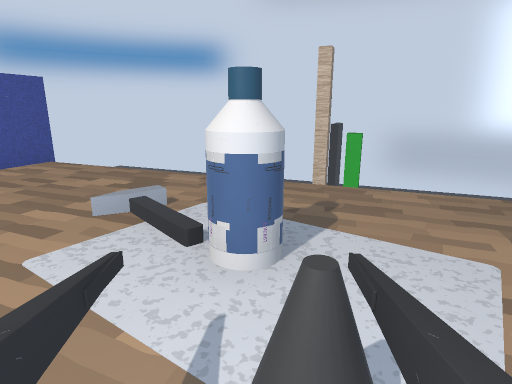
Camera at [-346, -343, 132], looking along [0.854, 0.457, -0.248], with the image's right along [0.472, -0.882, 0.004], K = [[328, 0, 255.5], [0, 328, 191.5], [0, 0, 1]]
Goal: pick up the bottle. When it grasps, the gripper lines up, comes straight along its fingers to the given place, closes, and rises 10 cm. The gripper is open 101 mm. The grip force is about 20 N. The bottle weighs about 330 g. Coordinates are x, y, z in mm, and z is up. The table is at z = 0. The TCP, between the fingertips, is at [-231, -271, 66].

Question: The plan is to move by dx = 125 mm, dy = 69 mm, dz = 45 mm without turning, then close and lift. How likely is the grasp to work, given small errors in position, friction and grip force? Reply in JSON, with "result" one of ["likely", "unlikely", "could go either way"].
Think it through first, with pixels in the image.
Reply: Open fingertips: [182, 133] and [303, 133]
Their height above the table: 111 mm
Way in: clear.
The fingers overlap it by 28 mm from their tips.
Width at the pads: 65 mm
Once gripped, the pads press on it about 15° from head-on.
Weight: about 330 g
Center of mass: [245, 184]
The pads can hold that.
Answer: {"result": "likely"}

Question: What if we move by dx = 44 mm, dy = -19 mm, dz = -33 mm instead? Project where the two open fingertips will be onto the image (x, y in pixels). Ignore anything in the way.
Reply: [216, 288] and [396, 289]

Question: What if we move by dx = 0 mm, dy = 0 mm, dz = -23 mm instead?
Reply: [128, 302] and [344, 304]
